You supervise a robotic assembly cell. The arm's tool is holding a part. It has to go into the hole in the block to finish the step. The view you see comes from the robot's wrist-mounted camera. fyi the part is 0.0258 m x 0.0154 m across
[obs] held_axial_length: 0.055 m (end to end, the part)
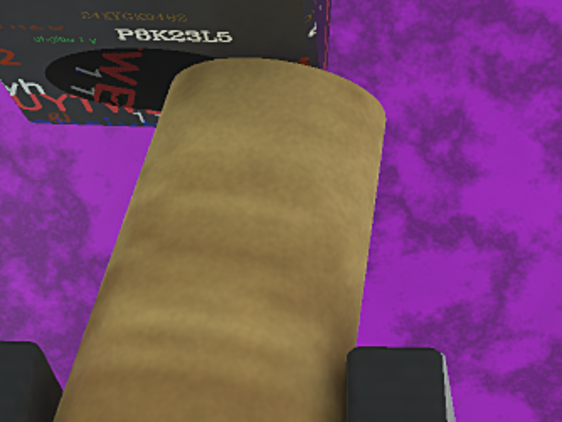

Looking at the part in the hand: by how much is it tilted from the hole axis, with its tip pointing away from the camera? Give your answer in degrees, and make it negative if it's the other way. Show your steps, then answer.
If it were straight, the part would be seen about 64° from end-on
It's seen about 50° from end-on
Its back end leans 64 - 50 = 14° towards the camera, so its tip points away from the camera
=> 14
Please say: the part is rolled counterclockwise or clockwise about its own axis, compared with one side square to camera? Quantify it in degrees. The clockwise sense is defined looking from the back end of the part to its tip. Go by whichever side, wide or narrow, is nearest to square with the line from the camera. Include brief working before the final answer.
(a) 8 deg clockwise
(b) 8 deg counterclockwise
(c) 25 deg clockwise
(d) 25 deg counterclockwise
Across its tip, its midline runs from [172, 90] to [384, 119]
Square to the camera, that would run from [172, 80] to [381, 129]
So it's rolled about 8° counterclockwise
=> b
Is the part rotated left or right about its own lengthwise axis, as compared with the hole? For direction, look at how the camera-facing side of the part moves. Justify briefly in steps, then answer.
Across its tip, its midline runs from [172, 90] to [384, 119]
Matched to the hole, that would run from [172, 94] to [384, 115]
So it's rolled about 3° right
=> right
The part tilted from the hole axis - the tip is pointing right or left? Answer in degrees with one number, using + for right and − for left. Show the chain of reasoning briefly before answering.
Tip at [277, 105]
30 mm back along its center line: [221, 336]
If it were straight, that would be at [254, 368]
The difference has a component of 39.3 px left
At about 10.06 px/mm, that's 39.3 / 10.06 = 3.9 mm
Its back end leans asin(3.9 / 30) = 7° that way, so its tip points right
=> 7
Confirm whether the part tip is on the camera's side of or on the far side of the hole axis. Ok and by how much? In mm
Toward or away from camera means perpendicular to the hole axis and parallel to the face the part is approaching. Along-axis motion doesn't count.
2.5 mm to the camera's side
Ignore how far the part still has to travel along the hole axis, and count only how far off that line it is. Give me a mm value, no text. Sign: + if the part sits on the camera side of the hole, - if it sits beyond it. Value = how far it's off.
2.5
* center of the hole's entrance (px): [154, 81]
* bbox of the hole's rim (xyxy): [44, 47, 263, 111]
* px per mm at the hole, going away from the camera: 3.8
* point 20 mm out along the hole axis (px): [128, 242]
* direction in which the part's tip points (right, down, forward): [0.15, -0.68, 0.72]
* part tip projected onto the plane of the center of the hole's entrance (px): [279, 86]
